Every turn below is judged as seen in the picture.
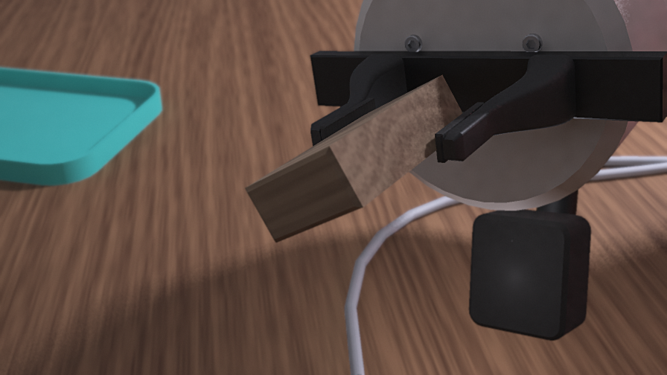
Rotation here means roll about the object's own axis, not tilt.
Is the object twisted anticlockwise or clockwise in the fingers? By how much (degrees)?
Anticlockwise, 25°
